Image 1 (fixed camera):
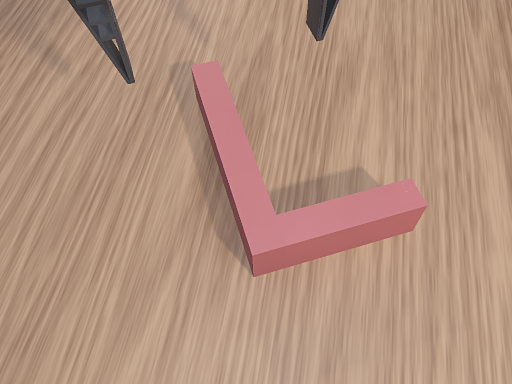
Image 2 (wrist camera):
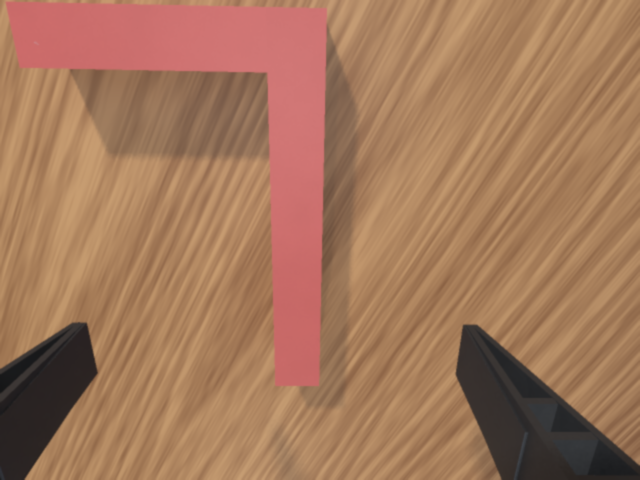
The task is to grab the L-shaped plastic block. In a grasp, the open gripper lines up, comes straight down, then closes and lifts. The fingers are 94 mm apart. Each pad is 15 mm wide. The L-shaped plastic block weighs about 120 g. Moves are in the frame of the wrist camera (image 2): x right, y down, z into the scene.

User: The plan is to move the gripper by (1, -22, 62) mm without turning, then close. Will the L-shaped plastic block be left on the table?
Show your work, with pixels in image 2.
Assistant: Open fingertips: (176, 253) and (411, 255)
Their height above the table: 26 mm
Way in: clear.
The fingers overlap it by 4 mm from their tips.
Width at the pads: 18 mm
Once gripped, the pads press on it head-on.
Weight: about 120 g
Center of mass: (252, 159), 40 mm horizontally from the middle of where it's gripped
The pads can hold that.
Answer: No.

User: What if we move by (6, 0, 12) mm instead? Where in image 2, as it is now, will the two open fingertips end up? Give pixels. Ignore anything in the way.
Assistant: (134, 337) and (464, 339)

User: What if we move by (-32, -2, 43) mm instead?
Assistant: (66, 313) and (331, 315)

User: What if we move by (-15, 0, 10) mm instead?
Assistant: (60, 339) and (395, 340)
